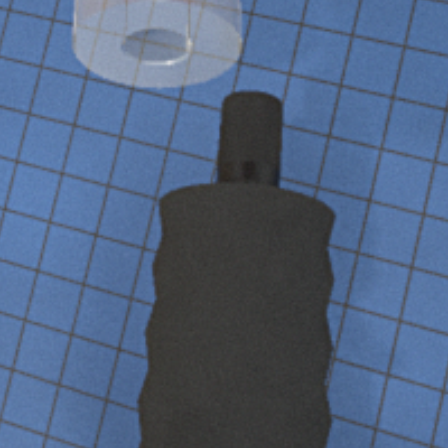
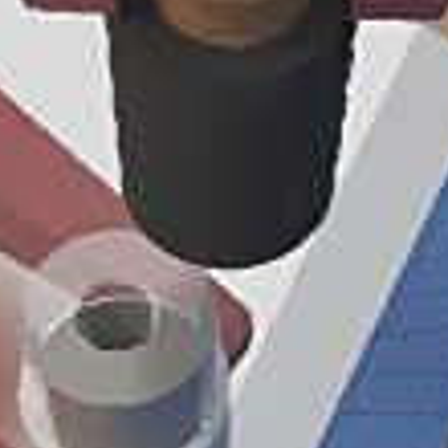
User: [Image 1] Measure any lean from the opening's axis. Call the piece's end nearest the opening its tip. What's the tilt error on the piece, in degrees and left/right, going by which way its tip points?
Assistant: 5° right

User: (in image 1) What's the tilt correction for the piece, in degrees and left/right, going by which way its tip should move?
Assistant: 5° left

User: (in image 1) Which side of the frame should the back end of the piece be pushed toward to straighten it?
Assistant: Right

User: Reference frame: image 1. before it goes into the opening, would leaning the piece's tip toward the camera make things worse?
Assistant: yes

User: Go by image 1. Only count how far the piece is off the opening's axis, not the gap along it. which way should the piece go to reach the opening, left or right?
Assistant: left

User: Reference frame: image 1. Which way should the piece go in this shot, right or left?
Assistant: It should go left.

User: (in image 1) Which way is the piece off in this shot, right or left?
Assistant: It's off to the right.

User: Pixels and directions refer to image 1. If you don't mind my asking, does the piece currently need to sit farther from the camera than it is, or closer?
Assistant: closer

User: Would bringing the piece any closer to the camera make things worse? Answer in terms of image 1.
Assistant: No
